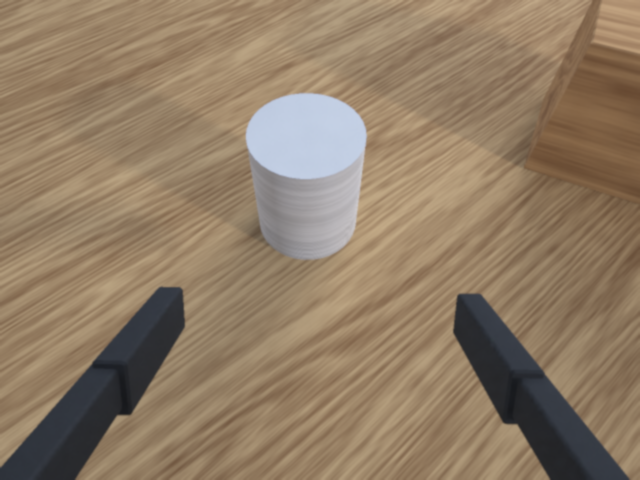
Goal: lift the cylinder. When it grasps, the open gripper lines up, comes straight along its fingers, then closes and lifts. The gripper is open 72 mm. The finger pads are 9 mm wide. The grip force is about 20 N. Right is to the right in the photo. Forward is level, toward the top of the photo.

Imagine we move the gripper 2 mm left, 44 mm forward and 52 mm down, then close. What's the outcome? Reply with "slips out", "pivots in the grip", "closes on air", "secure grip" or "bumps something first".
closes on air
